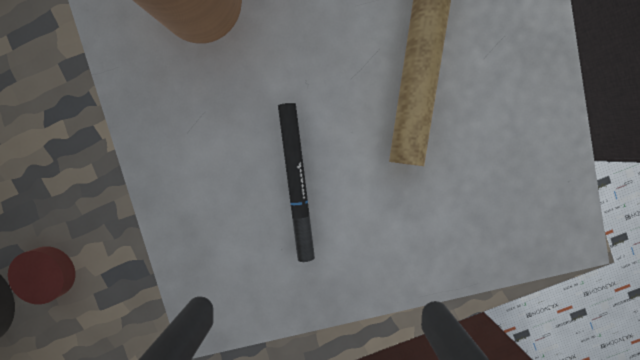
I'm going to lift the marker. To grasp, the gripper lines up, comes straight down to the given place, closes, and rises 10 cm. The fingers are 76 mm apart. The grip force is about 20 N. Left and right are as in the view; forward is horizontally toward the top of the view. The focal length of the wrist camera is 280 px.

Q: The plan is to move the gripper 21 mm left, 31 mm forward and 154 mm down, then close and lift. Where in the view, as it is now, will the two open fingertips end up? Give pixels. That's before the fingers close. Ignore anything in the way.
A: (254, 183) and (337, 184)

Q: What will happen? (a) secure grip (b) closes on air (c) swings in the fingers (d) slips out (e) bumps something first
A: a
